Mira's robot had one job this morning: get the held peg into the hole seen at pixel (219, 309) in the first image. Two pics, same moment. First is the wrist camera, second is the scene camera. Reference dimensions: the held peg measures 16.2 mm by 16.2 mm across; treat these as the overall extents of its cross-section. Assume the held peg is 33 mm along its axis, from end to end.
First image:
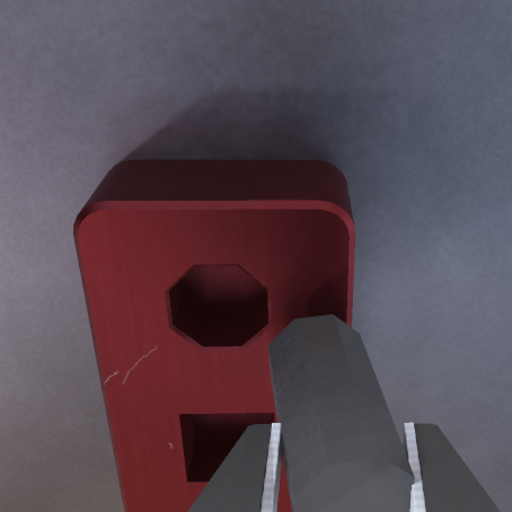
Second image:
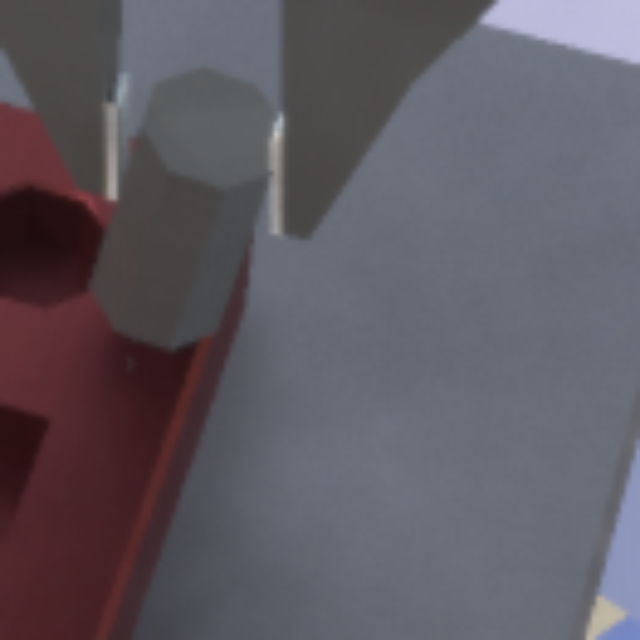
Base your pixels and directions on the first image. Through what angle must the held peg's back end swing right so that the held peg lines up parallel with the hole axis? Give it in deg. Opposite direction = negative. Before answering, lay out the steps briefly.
Leading end at [314, 354]
30 mm back along its center line: [350, 489]
If it were straight, that would be at [319, 491]
The difference has a component of 31.3 px right
At about 7.28 px/mm, that's 31.3 / 7.28 = 4.3 mm
Its back end leans asin(4.3 / 30) = 8° that way, so its leading end points left
So: -8
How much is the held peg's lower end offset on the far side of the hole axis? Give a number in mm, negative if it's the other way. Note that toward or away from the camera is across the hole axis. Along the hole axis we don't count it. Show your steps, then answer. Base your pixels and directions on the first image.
The first image: leading end at [314, 354], hole at [219, 309]
The second image: leading end at [159, 288], hole at [37, 243]
Let g be the gap along the axis, d the offset away from the first image's camera, and s the offset to the right in the first image
s ≈ 17.5 mm
In the first image it looks 4.9 mm out along the axis: 0.56 g + 0.82 d - 0.11 s = 4.9
In the second image it looks -4.3 mm out along the axis: 0.62 g - 0.74 d - 0.26 s = -4.3
Solving: g = 5.7 mm, d = 4.4 mm
So: 4.4
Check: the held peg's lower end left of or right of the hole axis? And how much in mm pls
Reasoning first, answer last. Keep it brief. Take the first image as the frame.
Leading end at [314, 354], hole at [219, 309]
Gap along the axis ≈ 5.7 mm
Pushed straight in, it lands at [314, 335]
Its miss has a component of 96.7 px right
Scale that way ≈ 5.51 px/mm
Offset = 96.7 / 5.51 = 17.5 mm
So: 17.5 mm right
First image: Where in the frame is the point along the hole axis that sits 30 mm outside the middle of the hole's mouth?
[195, 430]
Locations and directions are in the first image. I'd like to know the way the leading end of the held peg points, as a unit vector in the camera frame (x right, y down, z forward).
[-0.19, -0.45, 0.87]
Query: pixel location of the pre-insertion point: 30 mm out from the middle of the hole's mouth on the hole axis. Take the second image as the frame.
[47, 86]
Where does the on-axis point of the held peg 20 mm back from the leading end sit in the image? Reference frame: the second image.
[192, 191]
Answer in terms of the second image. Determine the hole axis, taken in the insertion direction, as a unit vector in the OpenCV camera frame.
[-0.01, 0.75, 0.67]
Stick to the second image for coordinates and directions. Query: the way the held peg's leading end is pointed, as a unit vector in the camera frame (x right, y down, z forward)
[-0.14, 0.71, 0.69]
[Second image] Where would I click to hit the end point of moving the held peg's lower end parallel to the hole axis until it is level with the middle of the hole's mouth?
[156, 317]
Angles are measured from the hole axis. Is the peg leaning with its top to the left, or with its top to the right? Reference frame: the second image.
Top to the right
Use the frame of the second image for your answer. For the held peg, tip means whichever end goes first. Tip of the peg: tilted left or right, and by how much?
Left by 8°
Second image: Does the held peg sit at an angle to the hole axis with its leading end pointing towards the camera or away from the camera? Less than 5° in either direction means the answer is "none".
none
